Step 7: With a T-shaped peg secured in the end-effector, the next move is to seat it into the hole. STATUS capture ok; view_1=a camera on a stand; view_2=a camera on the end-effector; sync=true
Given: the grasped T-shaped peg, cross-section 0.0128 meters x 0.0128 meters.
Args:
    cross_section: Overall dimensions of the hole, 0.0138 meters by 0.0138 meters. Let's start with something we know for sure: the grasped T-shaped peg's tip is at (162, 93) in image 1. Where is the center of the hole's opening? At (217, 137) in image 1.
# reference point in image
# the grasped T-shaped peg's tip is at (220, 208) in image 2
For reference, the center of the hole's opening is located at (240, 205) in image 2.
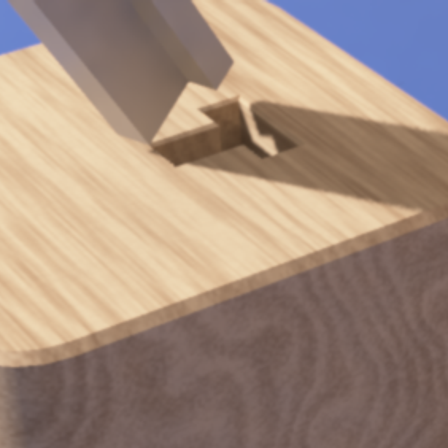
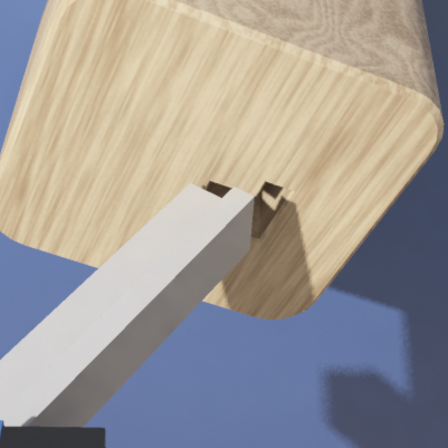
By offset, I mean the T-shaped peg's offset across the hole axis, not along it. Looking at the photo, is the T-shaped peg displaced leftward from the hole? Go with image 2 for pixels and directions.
Yes
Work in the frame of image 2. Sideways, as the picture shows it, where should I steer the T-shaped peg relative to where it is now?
Further right
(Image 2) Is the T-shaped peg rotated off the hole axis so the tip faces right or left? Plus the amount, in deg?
right, 31.6°
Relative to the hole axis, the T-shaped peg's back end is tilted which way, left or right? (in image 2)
left
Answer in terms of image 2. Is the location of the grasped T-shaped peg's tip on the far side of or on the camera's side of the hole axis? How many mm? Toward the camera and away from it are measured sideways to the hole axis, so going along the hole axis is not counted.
camera's side, 5 mm
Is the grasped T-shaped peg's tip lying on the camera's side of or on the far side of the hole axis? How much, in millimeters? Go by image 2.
camera's side, 5 mm
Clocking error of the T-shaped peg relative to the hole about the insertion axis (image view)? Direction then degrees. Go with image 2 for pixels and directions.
CCW 20.9 deg
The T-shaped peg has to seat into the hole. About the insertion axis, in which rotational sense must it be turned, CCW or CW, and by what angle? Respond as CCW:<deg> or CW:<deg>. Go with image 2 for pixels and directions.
CW:20.9
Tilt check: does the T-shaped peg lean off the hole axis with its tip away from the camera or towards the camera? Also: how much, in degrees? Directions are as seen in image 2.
away, 1.5°
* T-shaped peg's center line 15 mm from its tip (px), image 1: (101, 15)
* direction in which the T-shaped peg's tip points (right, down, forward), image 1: [0.31, 0.44, 0.84]
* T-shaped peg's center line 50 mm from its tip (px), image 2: (22, 404)
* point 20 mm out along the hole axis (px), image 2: (236, 291)
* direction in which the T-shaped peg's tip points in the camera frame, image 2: [0.59, -0.55, 0.59]
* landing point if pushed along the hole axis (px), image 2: (222, 185)
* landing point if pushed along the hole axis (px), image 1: (166, 138)
